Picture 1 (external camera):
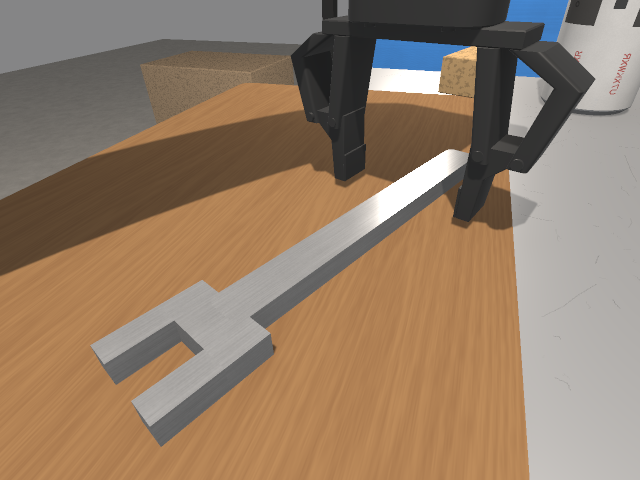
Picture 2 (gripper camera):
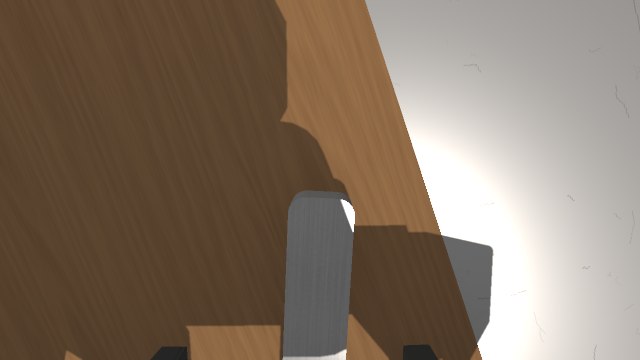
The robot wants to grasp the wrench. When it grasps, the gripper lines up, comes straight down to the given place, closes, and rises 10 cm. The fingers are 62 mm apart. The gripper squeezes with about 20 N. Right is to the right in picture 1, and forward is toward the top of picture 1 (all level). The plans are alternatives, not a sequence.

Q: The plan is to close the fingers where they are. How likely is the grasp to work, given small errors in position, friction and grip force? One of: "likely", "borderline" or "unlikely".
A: likely

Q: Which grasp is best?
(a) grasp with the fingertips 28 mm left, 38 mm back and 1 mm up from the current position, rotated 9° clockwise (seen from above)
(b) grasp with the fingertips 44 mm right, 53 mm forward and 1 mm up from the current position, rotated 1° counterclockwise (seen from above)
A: (a)

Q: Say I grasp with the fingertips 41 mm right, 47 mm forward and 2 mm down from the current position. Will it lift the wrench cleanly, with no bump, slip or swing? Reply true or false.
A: false

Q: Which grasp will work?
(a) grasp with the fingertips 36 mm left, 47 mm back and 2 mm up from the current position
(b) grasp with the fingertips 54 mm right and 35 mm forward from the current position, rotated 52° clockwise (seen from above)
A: (a)

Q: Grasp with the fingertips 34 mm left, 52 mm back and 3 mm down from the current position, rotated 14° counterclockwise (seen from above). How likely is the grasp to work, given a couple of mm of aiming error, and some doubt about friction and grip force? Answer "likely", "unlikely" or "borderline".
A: likely

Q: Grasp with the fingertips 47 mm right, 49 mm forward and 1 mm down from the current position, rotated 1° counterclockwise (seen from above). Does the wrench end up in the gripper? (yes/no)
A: no
